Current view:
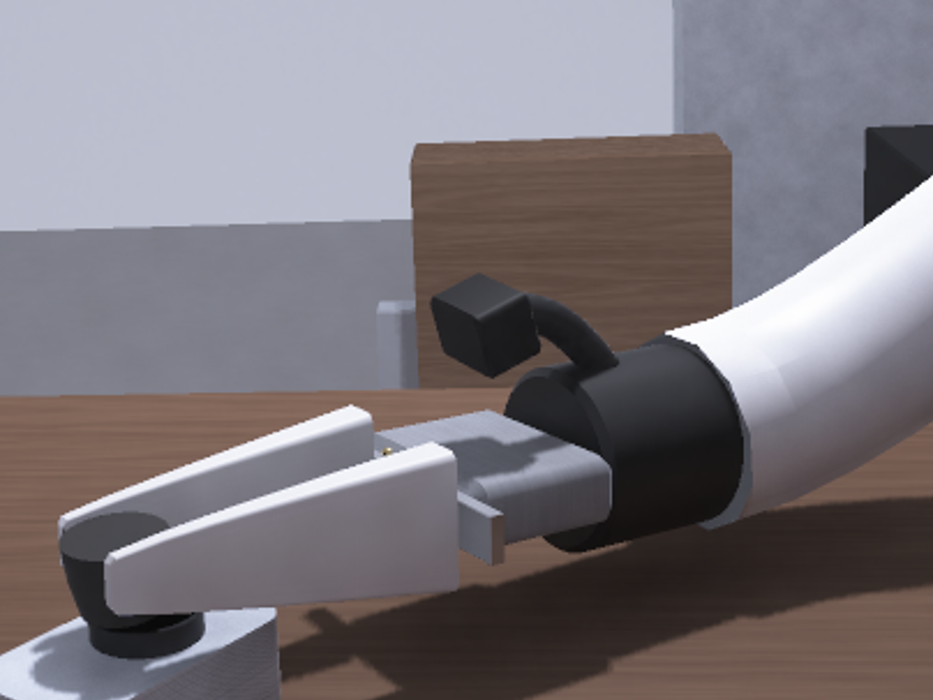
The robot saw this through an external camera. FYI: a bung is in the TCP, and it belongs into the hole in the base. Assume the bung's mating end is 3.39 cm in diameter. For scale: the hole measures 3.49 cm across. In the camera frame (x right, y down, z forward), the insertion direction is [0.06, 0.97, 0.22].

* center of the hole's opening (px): [145, 608]
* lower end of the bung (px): [123, 607]
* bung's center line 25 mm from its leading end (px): [114, 537]
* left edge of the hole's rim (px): [92, 613]
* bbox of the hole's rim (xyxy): [92, 586, 198, 631]
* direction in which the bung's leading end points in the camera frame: [0.09, 0.96, 0.27]
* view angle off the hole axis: 66°
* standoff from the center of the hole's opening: 3.1 mm
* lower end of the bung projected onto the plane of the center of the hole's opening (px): [124, 615]
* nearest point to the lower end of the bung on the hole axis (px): [144, 599]
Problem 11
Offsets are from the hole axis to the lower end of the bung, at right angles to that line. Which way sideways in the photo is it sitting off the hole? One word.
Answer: left
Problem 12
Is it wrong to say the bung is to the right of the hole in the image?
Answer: Yes
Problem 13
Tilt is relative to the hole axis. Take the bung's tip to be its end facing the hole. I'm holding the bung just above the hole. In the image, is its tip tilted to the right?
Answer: Yes
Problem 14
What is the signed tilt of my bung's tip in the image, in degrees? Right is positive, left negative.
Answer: 2°
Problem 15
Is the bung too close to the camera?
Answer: Yes.
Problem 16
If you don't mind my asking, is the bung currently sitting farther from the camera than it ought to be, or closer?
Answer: closer
